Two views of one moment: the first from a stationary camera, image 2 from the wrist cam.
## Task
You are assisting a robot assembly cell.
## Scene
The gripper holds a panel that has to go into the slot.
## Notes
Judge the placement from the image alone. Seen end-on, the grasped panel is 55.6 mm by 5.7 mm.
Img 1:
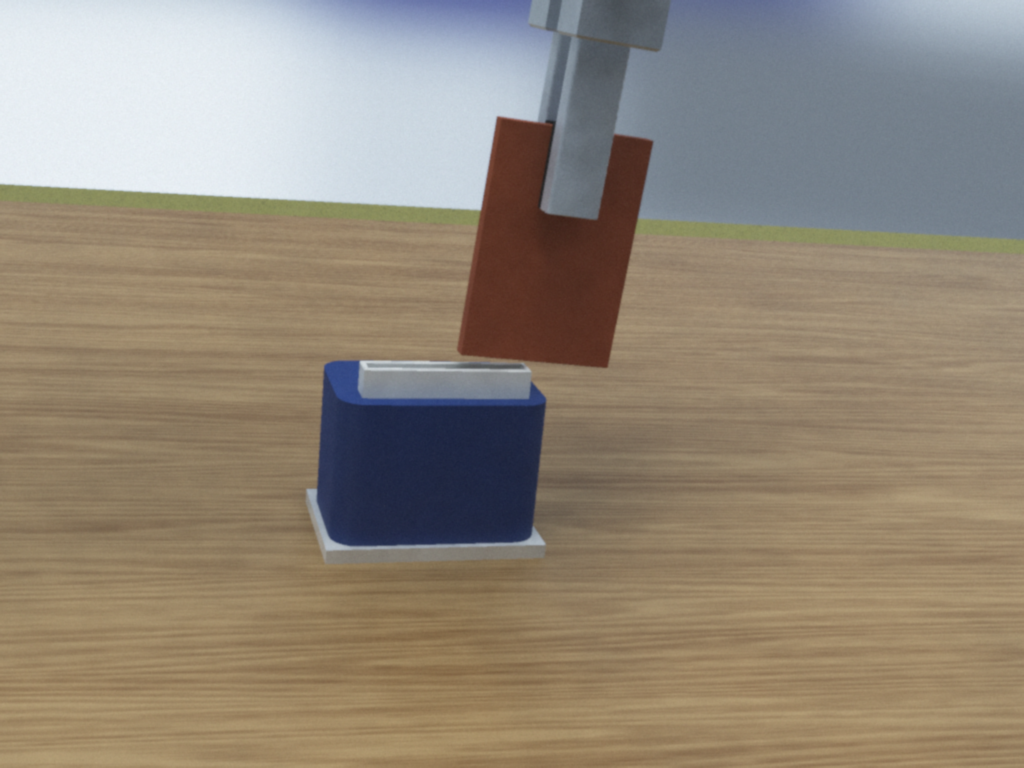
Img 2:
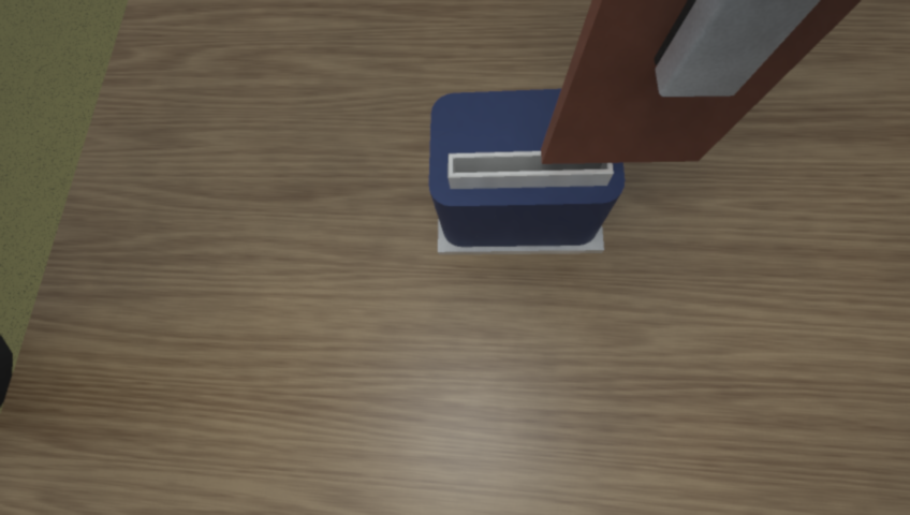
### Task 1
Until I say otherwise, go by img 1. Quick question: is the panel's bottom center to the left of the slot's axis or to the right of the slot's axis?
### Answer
right

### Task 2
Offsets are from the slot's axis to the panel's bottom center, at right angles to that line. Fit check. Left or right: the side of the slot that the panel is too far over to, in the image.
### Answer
Right

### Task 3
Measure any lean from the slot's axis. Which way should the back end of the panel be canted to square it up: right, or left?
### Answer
It should be canted left.

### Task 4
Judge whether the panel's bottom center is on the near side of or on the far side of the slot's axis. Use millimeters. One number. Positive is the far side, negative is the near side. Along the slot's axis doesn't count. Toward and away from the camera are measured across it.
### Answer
9.3

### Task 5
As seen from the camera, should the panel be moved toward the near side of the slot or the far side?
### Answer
near

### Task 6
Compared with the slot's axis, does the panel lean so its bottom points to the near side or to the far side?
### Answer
near side

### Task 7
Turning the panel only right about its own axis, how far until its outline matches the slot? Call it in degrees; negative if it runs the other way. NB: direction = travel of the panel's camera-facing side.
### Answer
-2

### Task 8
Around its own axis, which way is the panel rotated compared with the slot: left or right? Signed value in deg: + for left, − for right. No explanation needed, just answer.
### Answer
-2

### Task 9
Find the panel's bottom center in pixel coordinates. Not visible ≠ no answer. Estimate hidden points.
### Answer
(533, 359)

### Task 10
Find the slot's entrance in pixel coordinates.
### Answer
(446, 365)

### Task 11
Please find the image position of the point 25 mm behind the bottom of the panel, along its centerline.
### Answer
(545, 291)

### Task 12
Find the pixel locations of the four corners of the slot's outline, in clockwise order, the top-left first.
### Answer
(365, 362), (521, 364), (525, 369), (368, 367)

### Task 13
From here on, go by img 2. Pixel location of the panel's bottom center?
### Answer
(618, 155)

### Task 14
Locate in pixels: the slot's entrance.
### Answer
(529, 163)

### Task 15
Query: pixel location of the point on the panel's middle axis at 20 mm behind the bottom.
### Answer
(639, 125)

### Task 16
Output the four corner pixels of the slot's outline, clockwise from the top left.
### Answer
(453, 157), (606, 153), (608, 168), (452, 172)

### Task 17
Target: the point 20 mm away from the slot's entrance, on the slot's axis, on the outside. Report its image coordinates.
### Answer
(533, 134)

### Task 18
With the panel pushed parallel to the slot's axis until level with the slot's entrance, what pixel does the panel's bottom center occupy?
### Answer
(617, 159)

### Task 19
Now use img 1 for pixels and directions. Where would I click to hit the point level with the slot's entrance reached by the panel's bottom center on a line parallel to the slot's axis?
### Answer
(532, 366)

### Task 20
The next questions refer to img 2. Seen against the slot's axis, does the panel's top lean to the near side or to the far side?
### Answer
far side

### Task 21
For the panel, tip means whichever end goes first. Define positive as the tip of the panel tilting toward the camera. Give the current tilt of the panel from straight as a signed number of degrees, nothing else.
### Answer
2
